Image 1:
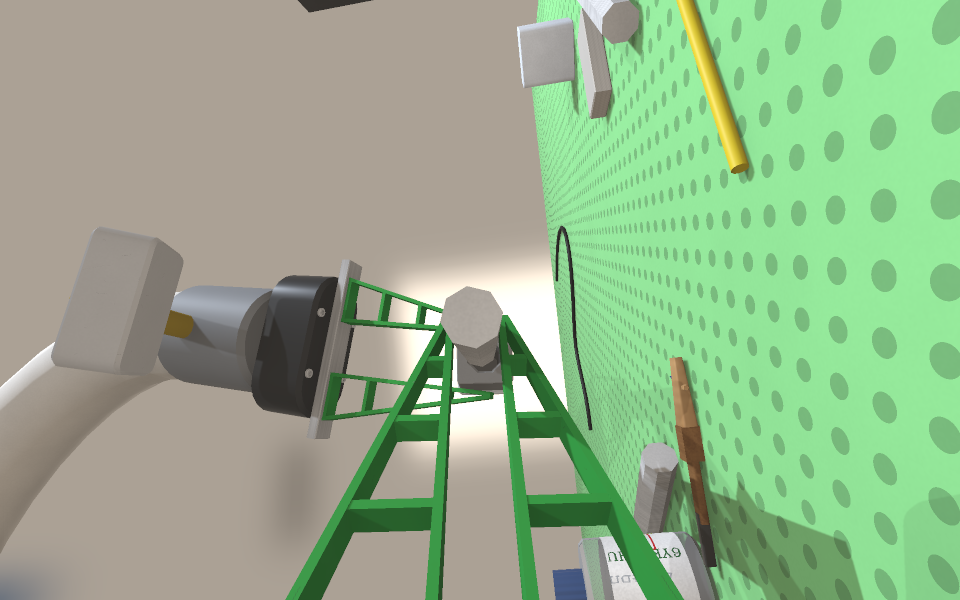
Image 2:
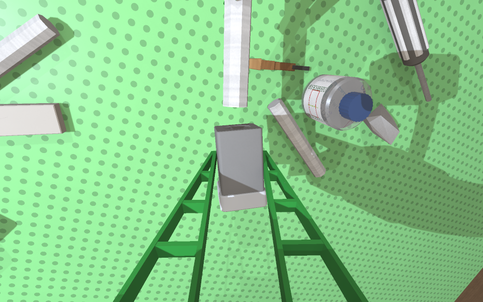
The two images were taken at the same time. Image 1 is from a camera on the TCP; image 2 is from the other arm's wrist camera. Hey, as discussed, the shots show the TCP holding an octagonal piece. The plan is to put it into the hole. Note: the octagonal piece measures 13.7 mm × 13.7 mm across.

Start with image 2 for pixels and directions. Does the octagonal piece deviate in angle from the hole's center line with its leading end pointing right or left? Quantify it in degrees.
5° left
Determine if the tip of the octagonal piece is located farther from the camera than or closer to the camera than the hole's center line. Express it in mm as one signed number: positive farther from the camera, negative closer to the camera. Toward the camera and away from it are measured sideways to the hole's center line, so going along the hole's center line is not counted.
-2
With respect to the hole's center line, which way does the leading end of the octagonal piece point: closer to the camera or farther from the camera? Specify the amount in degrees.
1° farther
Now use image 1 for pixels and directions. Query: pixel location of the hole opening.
[484, 355]
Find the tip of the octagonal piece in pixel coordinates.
[479, 350]
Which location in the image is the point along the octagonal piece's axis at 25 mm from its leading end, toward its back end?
[478, 345]
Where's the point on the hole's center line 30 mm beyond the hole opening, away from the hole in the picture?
[485, 343]
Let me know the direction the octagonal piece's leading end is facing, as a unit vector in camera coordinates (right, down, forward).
[0.02, 0.16, 0.99]
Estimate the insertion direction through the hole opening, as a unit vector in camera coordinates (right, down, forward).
[-0.01, 0.25, 0.97]
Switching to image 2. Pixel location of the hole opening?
[236, 127]
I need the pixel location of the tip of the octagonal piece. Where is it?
[235, 106]
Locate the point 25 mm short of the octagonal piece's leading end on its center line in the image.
[236, 60]
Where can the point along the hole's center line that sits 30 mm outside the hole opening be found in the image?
[233, 75]
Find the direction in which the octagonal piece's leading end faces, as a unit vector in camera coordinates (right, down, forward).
[-0.04, 0.96, 0.27]
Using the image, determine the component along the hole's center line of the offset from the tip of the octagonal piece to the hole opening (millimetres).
12
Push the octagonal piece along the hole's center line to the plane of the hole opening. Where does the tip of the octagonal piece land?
[236, 127]
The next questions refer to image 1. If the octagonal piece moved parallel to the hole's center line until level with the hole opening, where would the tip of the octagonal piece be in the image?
[479, 354]
